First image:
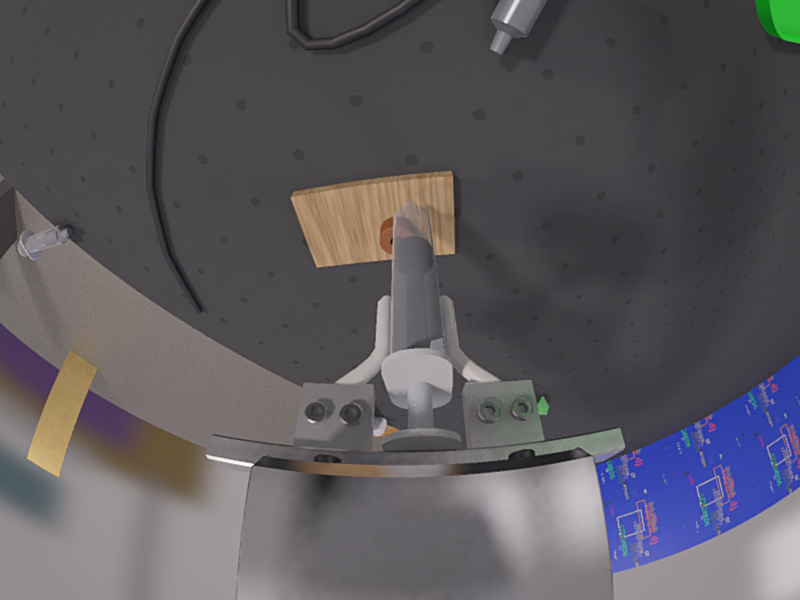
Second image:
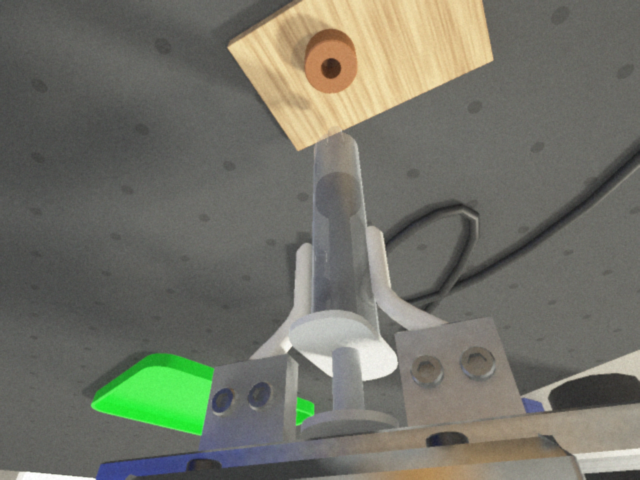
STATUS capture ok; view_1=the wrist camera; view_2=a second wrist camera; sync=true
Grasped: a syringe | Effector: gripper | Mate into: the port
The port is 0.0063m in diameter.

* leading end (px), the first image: x=410, y=205
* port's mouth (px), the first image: x=397, y=242
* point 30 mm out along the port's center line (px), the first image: x=396, y=288
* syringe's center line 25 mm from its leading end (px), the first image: x=412, y=241
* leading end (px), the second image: x=334, y=132
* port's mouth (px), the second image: x=330, y=68
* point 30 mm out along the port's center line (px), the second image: x=333, y=120
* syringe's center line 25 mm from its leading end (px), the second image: x=337, y=177
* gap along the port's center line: 1 mm
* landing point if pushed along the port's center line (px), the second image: x=334, y=130
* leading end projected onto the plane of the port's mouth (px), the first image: x=410, y=203

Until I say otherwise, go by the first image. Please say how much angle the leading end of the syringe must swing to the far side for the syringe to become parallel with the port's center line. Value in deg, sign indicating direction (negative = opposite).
0

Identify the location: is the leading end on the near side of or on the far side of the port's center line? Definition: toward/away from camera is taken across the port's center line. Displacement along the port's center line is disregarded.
near side

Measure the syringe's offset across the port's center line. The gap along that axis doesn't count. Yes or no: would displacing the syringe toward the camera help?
No

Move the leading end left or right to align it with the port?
left

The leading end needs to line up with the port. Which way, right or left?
left
